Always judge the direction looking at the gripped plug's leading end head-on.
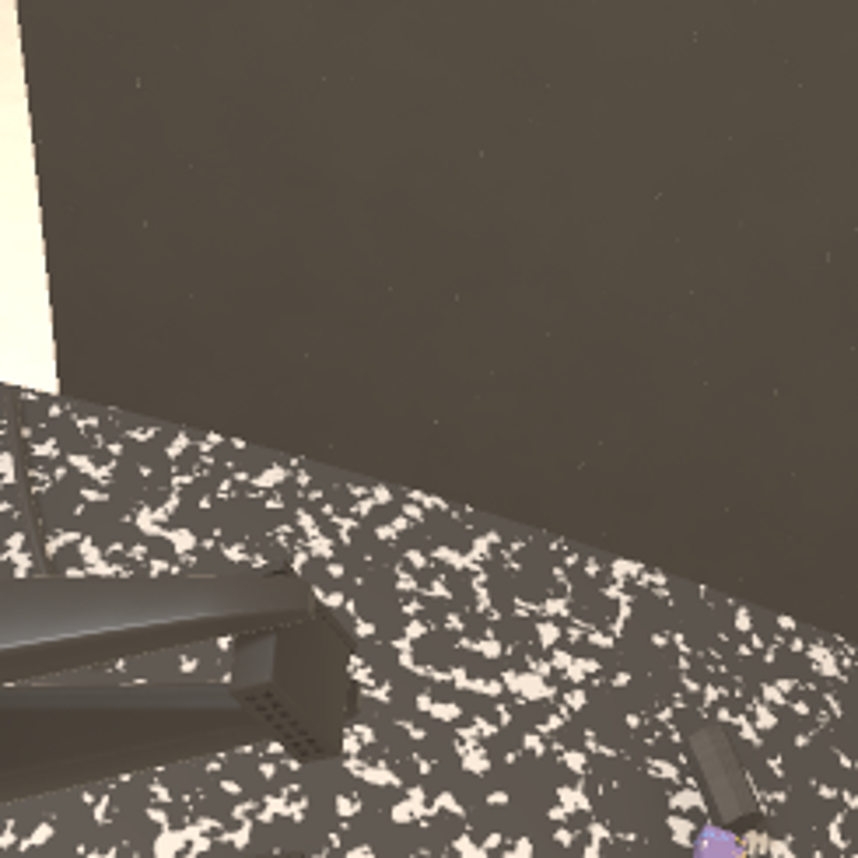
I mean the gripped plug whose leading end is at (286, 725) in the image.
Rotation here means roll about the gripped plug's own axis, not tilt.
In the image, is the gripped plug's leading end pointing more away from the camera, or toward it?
toward
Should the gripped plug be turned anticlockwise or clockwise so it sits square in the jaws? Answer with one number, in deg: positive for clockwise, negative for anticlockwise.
11
